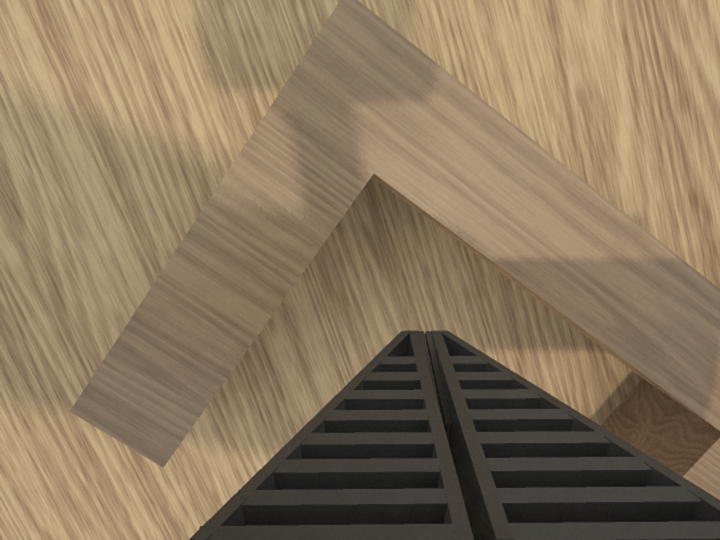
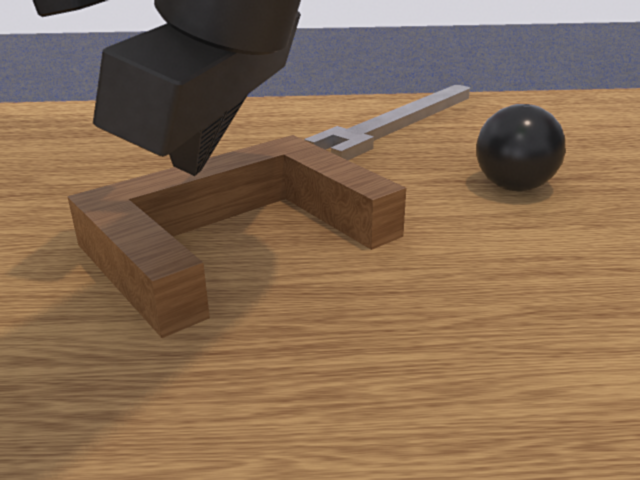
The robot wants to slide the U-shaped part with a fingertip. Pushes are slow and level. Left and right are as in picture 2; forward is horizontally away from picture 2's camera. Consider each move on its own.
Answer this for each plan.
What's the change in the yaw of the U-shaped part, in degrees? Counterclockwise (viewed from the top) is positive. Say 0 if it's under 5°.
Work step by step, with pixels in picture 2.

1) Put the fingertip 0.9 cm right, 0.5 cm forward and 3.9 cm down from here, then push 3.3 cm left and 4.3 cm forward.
Center of mass: (227, 208)
Path: (210, 223) to (170, 193)
Looking along the push, its line passes 1.7 cm left of the center of mass.
Pushing on the left turns it clockwise.
Answer: -8

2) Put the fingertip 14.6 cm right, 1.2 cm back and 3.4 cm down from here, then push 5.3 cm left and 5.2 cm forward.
Center of mass: (227, 208)
Path: (441, 227) to (347, 190)
Looking along the push, its line passes 6.6 cm right of the center of mass.
Pushing on the right turns it counterclockwise.
Answer: 16

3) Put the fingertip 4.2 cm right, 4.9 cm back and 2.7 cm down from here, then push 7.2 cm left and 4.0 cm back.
Center of mass: (227, 208)
Path: (257, 252) to (96, 297)
Looking along the push, its line passes 7.5 cm left of the center of mass.
Pushing on the left turns it clockwise.
Answer: -23

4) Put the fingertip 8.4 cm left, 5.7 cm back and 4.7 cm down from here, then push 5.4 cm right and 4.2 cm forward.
Center of mass: (227, 208)
Path: (21, 293) to (142, 252)
Looking along the push, its line passes 0.1 cm right of the center of mass.
That leaves almost no lever to turn it.
Answer: 0
